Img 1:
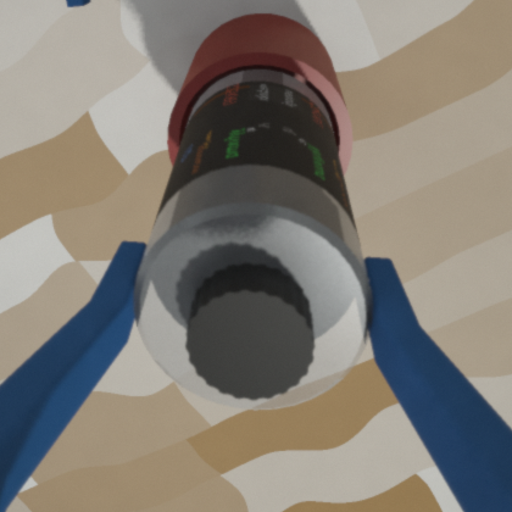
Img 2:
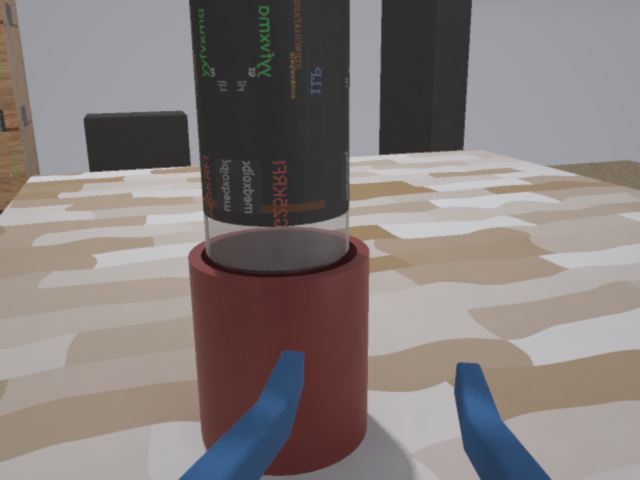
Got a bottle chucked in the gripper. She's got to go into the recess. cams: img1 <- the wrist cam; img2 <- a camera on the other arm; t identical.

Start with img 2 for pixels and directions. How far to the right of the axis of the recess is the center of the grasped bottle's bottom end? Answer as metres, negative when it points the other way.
-0.001
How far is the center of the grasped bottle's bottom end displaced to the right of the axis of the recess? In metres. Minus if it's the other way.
-0.001
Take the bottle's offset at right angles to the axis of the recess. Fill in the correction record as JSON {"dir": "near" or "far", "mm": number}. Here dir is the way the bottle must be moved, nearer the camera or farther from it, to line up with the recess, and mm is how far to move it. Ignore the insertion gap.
{"dir": "far", "mm": 2}
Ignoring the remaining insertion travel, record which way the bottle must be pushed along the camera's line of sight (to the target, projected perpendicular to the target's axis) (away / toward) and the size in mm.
Away, 2 mm
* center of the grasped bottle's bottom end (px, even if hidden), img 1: (258, 138)
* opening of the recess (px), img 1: (258, 142)
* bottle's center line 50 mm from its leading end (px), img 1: (256, 189)
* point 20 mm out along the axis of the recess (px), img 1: (257, 160)
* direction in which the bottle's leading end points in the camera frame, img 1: [0.11, -0.31, 0.94]
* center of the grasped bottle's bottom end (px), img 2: (278, 251)
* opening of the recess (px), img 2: (279, 250)
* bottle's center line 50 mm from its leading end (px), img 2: (274, 128)
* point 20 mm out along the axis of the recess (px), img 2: (278, 203)
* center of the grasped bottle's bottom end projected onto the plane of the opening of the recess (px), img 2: (278, 251)
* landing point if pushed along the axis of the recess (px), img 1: (258, 137)
